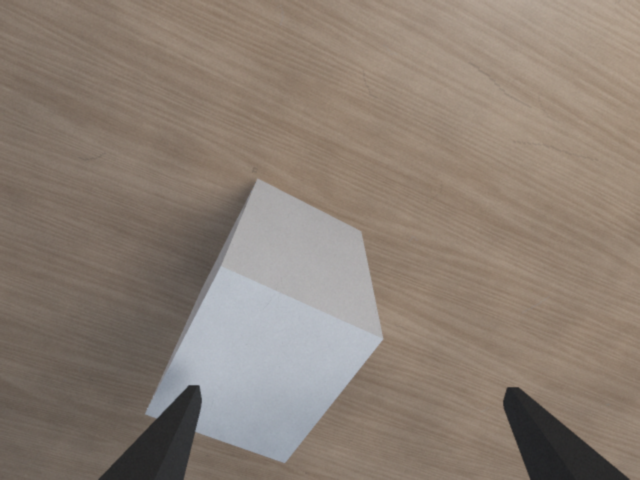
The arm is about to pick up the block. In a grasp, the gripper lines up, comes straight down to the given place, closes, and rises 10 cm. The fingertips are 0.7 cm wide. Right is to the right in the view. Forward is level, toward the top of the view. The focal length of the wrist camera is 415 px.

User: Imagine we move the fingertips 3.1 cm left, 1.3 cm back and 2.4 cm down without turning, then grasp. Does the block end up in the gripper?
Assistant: Yes.

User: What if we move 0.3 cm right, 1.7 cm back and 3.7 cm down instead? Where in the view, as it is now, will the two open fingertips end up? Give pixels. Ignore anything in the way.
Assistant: (241, 347) and (465, 348)

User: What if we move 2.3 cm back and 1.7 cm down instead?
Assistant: (222, 403) and (471, 405)

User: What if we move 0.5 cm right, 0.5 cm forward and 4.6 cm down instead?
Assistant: (245, 284) and (472, 286)
